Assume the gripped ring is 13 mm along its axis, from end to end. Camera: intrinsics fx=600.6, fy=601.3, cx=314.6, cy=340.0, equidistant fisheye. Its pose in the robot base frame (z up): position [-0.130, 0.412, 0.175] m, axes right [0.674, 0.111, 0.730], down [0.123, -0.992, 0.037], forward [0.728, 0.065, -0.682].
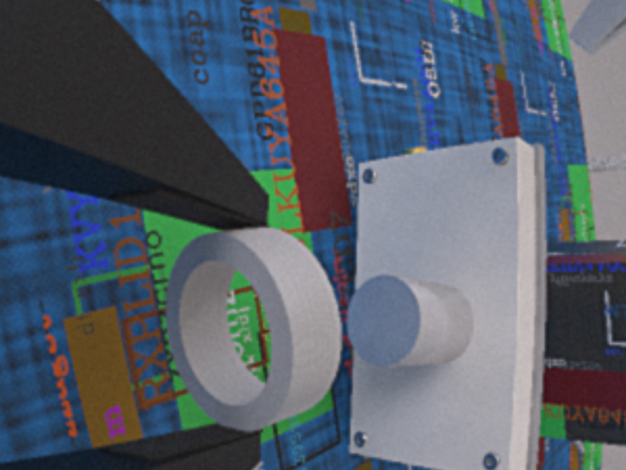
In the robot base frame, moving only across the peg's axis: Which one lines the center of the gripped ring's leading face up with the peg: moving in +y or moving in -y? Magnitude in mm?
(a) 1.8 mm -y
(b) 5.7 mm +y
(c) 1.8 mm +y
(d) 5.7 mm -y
c
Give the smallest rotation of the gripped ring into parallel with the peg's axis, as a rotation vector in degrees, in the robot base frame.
[0, 0, -12]
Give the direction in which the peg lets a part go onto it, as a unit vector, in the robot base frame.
[0.99, 0.11, 0.00]
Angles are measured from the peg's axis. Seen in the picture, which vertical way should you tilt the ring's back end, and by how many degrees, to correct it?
Up, 12.2°
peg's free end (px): x=382, y=320
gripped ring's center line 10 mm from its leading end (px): x=233, y=331
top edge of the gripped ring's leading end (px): x=260, y=227
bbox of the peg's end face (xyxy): [347, 274, 420, 366]
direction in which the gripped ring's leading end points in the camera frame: [0.68, -0.20, 0.71]
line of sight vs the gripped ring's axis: 48.8°
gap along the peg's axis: 39.9 mm
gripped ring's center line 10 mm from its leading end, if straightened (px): x=233, y=320
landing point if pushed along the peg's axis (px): x=383, y=327
